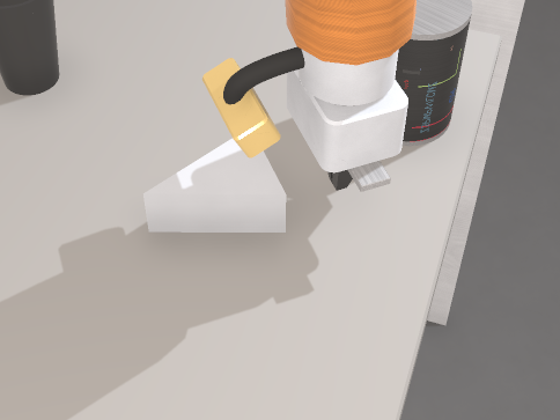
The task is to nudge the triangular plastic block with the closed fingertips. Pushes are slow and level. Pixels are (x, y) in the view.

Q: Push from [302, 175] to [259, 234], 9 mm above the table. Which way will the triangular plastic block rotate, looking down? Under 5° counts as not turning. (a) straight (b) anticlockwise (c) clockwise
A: c
